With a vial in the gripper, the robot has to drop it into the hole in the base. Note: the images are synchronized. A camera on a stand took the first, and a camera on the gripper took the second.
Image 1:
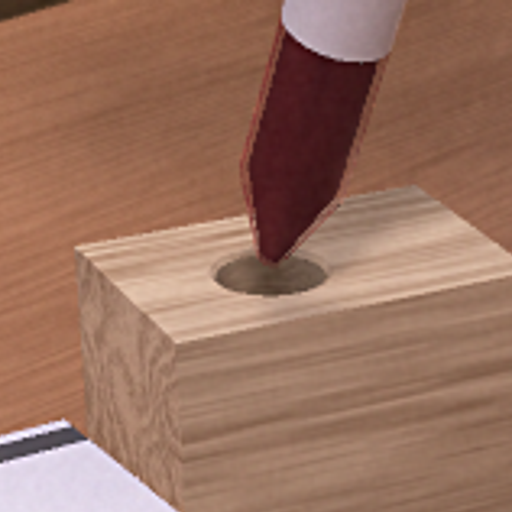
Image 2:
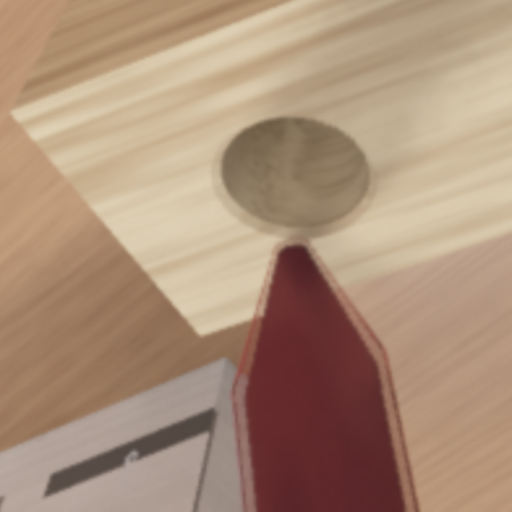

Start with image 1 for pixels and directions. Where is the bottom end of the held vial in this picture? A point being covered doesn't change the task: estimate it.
[269, 258]
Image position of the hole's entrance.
[271, 270]
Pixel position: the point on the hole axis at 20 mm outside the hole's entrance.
[268, 153]
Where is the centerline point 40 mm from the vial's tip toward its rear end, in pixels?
[332, 46]
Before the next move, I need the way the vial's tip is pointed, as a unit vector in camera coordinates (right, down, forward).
[-0.29, 0.67, 0.68]
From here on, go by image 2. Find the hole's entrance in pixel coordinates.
[294, 180]
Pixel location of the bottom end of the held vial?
[291, 246]
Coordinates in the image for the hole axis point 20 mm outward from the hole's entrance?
[267, 324]
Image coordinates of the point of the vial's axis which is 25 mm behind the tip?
[325, 470]
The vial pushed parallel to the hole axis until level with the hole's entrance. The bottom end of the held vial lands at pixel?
[296, 216]
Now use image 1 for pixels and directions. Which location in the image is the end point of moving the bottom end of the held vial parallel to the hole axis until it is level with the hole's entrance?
[270, 285]
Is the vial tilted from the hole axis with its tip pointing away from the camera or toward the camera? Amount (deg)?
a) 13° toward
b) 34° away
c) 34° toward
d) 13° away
d
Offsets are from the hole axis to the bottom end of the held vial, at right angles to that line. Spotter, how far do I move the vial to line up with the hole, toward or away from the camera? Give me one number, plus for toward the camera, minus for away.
-6.0 mm
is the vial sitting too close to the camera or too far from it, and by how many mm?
too close to the camera, 6.0 mm
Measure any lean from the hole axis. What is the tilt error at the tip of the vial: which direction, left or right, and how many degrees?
Left, 15°
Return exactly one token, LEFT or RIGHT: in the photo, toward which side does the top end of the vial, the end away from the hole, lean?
RIGHT
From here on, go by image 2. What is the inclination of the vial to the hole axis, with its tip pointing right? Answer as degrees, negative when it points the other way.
-17
